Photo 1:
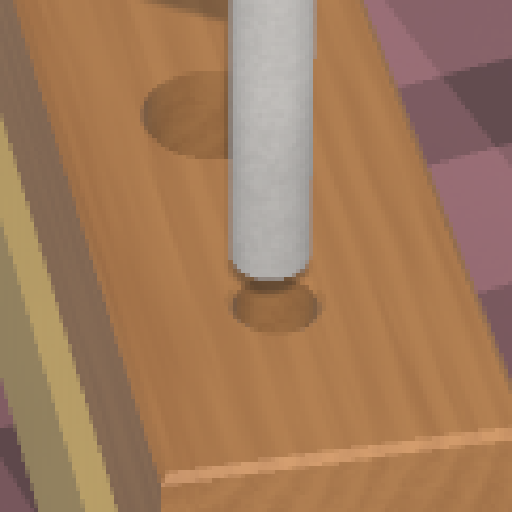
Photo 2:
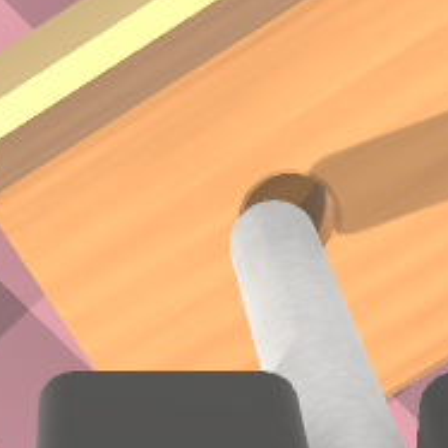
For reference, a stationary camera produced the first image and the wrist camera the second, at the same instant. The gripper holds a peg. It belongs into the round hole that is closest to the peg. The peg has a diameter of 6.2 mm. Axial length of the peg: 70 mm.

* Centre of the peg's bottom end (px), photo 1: (270, 253)

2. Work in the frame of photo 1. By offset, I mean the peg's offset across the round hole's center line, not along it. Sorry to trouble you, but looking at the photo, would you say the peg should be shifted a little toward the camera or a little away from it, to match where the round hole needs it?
away

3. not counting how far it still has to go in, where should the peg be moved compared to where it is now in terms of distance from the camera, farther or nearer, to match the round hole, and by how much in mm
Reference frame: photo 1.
farther, 1.6 mm
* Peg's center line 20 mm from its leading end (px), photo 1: (272, 44)
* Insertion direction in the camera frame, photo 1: [-0.01, 0.68, 0.73]
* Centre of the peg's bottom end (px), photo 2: (273, 243)
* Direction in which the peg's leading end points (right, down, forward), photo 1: [0.02, 0.69, 0.72]
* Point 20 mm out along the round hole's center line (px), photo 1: (284, 100)

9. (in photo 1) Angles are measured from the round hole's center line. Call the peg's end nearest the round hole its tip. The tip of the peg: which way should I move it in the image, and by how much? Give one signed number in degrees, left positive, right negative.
2°

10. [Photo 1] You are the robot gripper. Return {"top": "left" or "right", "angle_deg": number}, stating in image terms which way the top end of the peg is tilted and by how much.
{"top": "left", "angle_deg": 2}
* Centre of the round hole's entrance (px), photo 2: (289, 220)
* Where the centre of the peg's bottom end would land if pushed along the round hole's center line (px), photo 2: (266, 219)
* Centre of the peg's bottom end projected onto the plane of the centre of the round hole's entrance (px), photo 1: (267, 314)
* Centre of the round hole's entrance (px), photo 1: (275, 301)
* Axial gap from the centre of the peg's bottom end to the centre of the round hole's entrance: 6.2 mm
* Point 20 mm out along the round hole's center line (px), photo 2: (316, 305)

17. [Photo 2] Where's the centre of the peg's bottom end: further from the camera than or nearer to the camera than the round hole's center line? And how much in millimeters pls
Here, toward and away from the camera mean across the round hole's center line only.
Nearer, 0.6 mm

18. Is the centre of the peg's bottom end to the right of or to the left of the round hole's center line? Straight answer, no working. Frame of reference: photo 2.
Left

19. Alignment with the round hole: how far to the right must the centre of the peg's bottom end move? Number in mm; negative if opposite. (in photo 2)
1.6
